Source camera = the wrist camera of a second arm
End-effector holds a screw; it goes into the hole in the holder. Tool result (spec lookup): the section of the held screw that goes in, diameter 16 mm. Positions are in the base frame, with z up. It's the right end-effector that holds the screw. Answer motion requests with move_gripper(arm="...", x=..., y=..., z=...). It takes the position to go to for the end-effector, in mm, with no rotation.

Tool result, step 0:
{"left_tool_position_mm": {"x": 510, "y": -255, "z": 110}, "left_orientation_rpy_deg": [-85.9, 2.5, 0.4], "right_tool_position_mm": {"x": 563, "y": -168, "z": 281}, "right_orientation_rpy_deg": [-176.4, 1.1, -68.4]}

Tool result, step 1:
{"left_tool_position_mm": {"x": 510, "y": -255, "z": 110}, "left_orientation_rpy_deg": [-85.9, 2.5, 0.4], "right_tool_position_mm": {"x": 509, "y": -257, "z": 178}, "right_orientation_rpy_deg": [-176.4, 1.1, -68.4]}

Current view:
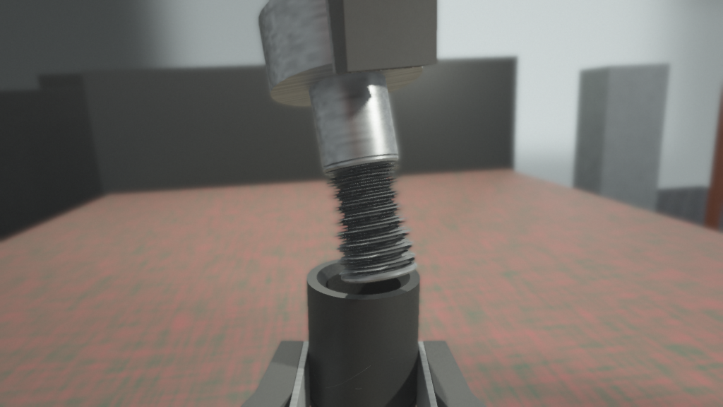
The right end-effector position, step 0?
{"x": 563, "y": -168, "z": 281}
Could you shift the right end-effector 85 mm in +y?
move_gripper(arm="right", x=509, y=-172, z=178)
